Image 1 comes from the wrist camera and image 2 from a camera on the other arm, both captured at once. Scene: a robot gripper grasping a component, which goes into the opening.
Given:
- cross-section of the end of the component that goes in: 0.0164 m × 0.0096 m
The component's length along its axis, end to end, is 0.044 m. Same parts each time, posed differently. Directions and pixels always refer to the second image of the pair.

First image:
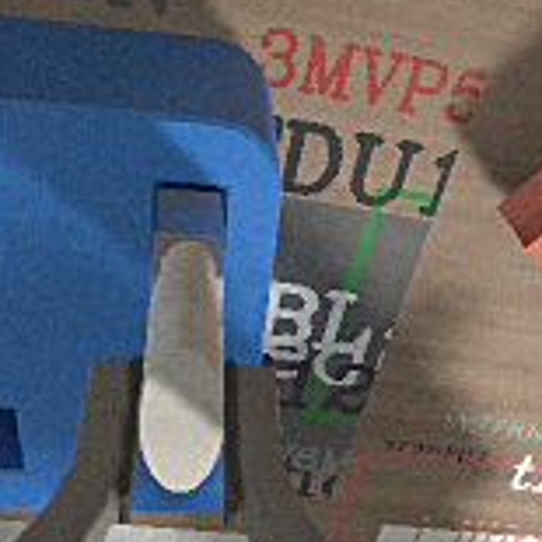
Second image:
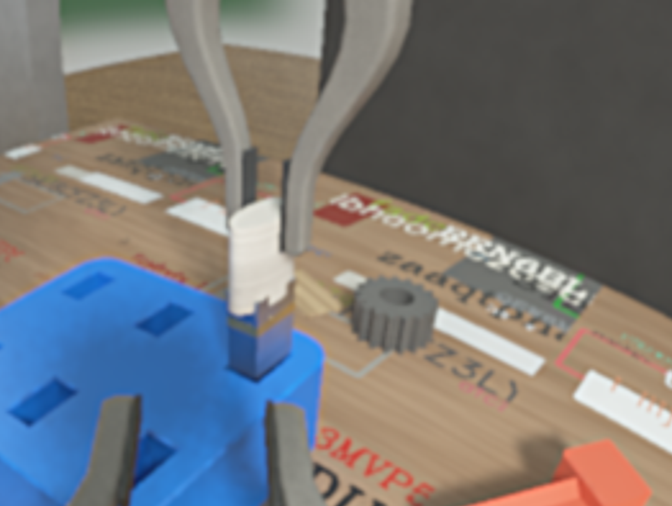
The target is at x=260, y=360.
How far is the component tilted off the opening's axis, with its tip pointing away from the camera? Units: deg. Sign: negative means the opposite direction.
0
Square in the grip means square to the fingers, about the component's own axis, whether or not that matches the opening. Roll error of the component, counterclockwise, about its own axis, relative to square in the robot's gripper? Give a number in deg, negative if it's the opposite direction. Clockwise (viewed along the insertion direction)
0
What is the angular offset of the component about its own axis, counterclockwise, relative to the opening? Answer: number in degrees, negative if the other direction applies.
0
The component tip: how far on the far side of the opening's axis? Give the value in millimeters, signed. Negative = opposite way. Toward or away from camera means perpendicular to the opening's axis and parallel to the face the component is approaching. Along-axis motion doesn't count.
0.0
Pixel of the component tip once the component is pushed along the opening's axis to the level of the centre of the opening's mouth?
x=260, y=360
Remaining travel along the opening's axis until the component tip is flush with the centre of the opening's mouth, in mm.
0.2 mm

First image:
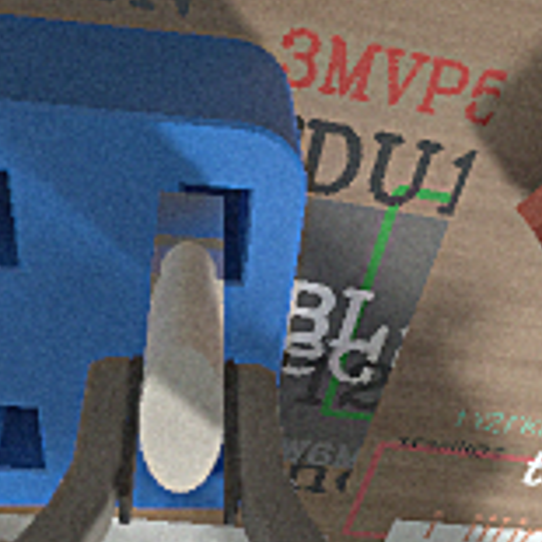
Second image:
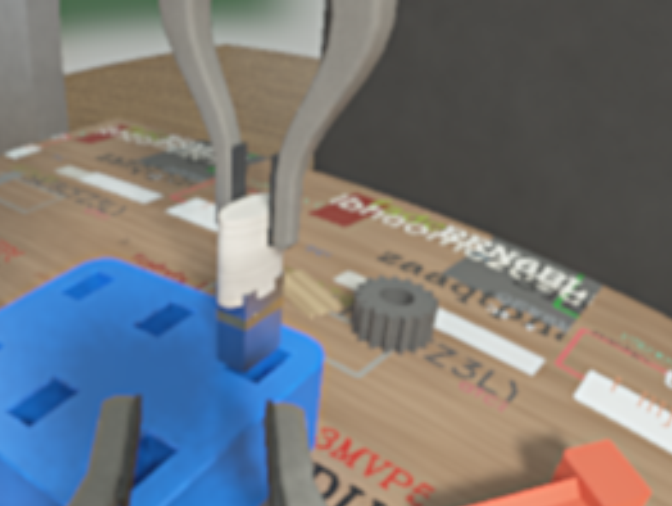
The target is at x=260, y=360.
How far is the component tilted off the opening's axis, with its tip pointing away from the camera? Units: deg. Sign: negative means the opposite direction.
-1
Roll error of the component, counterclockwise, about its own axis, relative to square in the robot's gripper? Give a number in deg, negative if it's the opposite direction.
0
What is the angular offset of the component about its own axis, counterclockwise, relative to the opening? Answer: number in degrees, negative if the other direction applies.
0
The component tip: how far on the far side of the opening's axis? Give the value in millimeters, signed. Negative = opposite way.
2.0
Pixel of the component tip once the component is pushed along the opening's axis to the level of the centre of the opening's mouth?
x=248, y=355
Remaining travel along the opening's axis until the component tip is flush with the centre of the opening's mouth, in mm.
0.4 mm

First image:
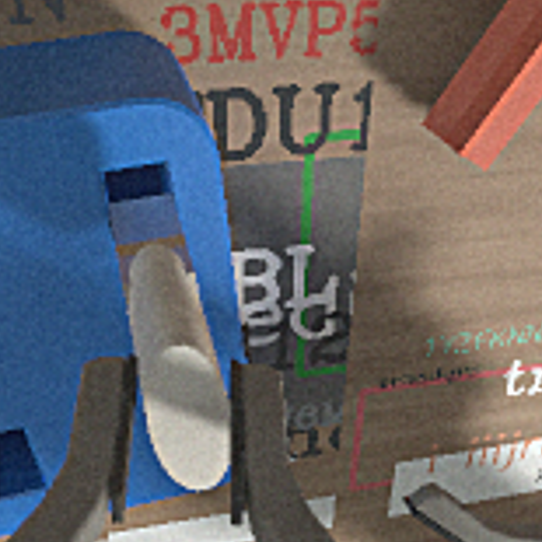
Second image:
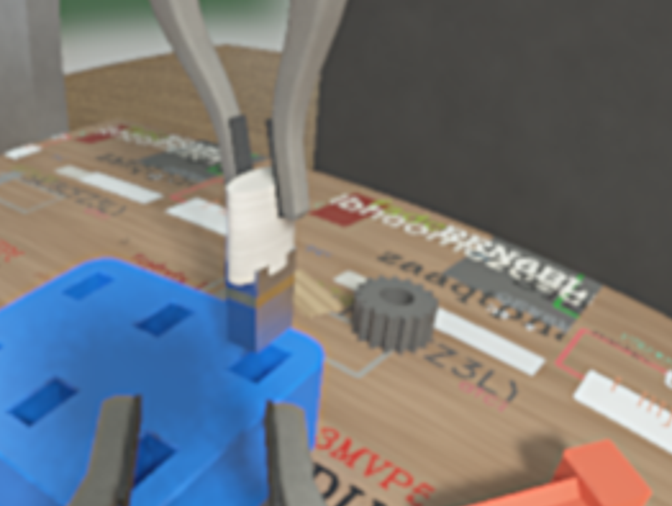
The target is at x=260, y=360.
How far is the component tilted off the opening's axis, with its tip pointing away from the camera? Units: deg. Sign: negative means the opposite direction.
0
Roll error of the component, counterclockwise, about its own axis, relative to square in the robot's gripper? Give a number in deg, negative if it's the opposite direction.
11
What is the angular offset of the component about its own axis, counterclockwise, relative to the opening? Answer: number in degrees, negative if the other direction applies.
0
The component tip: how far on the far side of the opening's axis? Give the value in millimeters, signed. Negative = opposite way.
-0.1
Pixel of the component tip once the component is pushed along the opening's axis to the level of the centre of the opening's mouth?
x=259, y=360
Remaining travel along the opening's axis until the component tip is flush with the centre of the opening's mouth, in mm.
8.8 mm

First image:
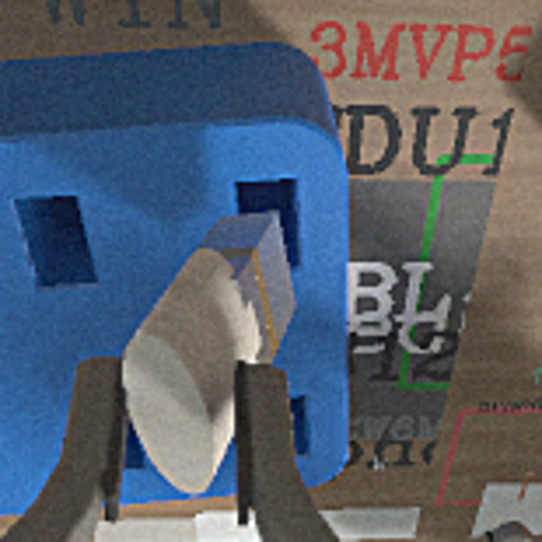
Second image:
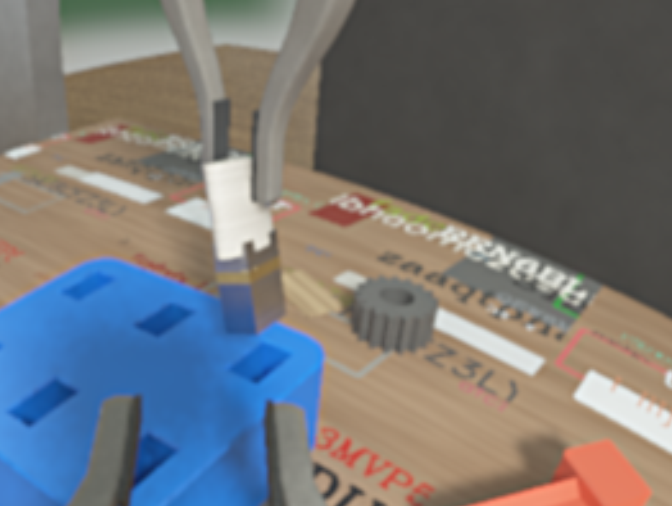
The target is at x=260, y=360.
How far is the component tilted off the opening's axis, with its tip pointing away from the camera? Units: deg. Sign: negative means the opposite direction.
-15
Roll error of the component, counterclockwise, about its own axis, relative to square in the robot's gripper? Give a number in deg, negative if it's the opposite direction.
17
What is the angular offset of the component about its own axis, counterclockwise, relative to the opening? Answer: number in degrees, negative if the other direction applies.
8
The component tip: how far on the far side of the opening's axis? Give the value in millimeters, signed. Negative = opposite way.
1.5
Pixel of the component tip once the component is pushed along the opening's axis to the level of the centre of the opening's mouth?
x=256, y=356
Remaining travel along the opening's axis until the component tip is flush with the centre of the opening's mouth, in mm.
10.8 mm

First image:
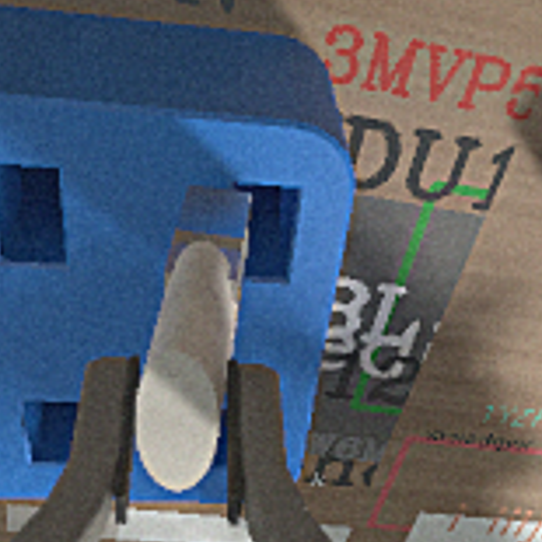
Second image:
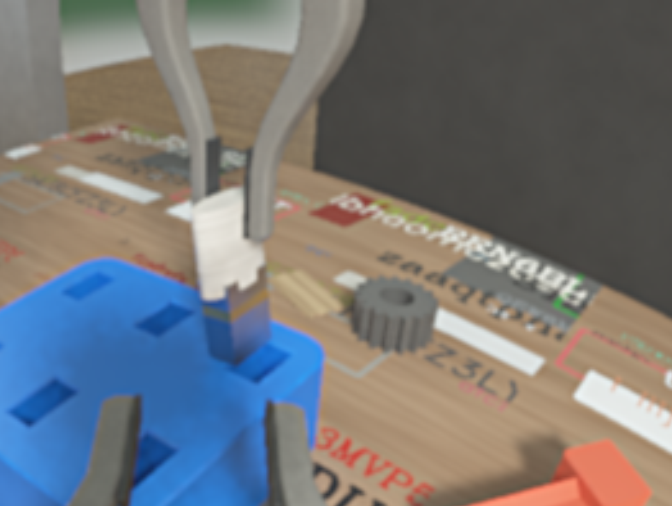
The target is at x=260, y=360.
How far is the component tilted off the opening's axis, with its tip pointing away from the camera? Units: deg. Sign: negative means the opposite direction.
-4
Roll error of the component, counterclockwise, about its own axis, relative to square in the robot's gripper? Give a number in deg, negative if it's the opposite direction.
0
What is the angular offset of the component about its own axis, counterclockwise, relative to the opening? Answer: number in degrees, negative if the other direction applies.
0
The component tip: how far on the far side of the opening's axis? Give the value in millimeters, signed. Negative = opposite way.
4.3
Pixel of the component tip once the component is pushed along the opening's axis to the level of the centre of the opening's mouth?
x=241, y=350
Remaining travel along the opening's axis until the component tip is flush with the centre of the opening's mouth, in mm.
0.7 mm

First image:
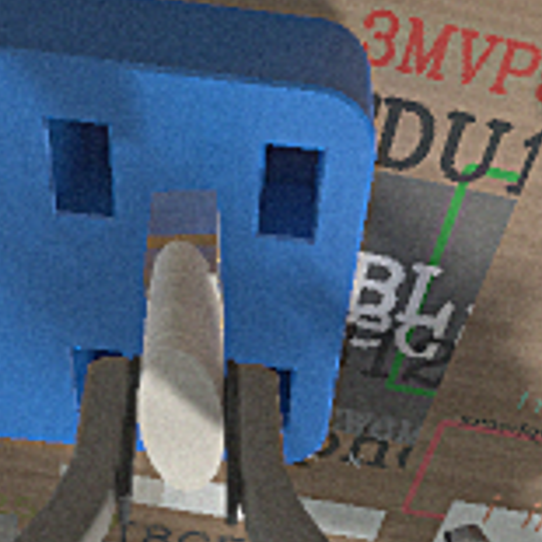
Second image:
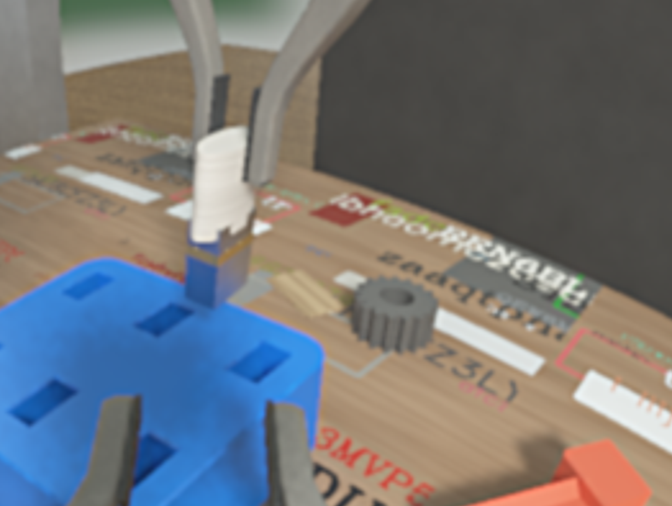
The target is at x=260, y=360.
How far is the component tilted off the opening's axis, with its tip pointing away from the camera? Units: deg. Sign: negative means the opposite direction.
4
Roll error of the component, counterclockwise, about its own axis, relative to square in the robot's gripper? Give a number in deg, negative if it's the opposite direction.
7
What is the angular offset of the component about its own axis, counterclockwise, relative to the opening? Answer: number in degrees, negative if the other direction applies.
6
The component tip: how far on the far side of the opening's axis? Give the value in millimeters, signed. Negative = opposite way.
9.0
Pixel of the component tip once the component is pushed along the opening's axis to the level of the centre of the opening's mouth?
x=217, y=341
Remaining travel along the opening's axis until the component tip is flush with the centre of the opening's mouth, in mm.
16.7 mm
